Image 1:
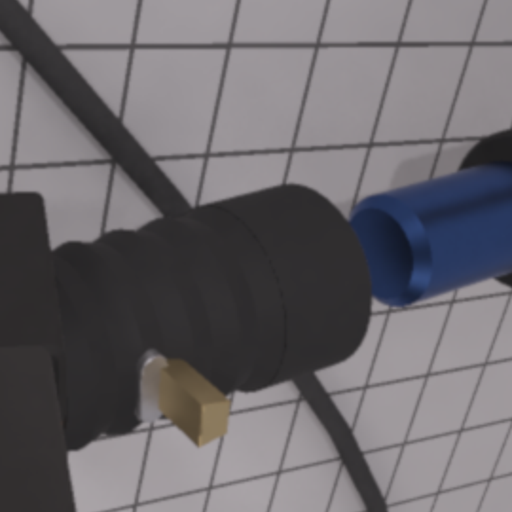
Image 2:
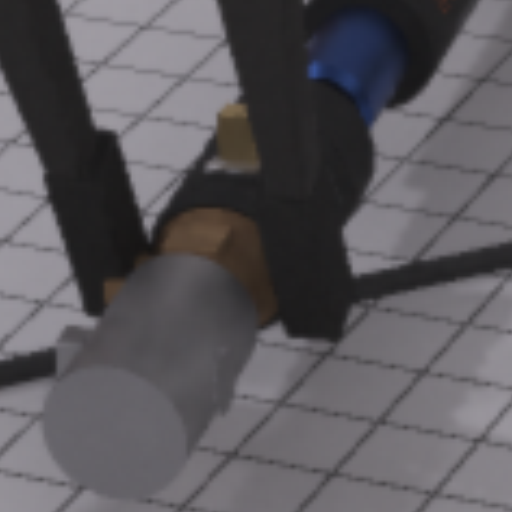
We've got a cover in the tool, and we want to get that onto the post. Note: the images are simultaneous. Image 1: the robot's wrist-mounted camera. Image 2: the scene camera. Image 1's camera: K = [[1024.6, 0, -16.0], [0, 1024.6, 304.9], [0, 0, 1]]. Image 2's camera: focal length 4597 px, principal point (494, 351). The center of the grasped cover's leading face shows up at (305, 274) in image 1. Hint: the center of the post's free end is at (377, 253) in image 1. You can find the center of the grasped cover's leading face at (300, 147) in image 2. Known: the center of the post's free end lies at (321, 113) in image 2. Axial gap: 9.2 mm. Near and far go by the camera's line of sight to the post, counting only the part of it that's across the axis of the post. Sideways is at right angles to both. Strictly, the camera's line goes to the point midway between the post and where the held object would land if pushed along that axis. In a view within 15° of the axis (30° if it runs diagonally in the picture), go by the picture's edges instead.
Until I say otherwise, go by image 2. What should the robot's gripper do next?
It's lined up and straight, so push it straight on.
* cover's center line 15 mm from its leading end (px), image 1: (180, 312)
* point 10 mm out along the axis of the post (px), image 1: (300, 276)
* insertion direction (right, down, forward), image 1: [0.91, -0.25, 0.34]
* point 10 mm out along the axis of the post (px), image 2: (298, 149)
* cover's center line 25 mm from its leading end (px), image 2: (238, 242)
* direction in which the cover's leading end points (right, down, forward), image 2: [0.25, -0.47, 0.85]
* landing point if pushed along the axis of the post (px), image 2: (321, 114)
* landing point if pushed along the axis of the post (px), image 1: (376, 253)

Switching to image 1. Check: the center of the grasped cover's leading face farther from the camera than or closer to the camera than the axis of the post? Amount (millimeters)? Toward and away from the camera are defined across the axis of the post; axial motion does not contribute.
0.1 mm farther
